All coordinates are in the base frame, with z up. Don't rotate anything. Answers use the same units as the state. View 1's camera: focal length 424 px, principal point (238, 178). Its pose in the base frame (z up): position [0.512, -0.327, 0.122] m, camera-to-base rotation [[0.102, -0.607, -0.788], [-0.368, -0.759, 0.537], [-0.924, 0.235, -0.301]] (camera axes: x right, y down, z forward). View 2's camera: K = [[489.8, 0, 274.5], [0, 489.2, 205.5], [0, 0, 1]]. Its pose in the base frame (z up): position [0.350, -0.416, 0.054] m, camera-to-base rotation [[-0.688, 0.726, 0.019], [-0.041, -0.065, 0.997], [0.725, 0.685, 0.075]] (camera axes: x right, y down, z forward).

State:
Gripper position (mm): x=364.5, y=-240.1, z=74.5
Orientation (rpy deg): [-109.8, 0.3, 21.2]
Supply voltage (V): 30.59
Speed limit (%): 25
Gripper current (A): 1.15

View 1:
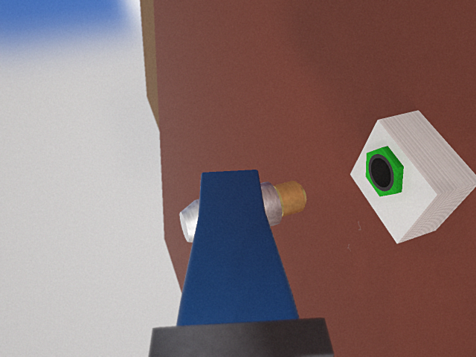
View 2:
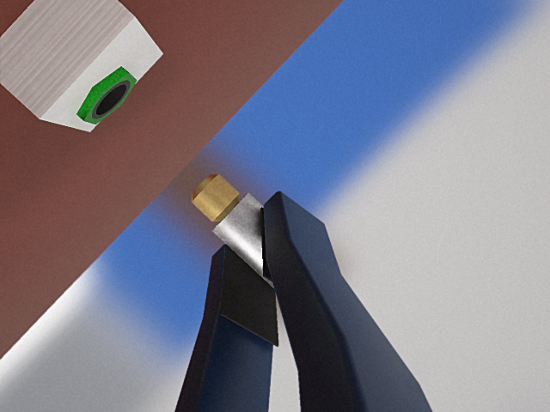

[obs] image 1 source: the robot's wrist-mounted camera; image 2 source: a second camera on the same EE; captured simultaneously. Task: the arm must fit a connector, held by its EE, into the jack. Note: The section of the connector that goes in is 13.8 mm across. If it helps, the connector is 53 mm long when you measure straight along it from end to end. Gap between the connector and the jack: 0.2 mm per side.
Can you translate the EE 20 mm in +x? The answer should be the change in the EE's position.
x=20.0, y=0.0, z=0.0
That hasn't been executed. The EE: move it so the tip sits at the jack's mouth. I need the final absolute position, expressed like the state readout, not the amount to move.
x=364.4, y=-240.2, z=32.3
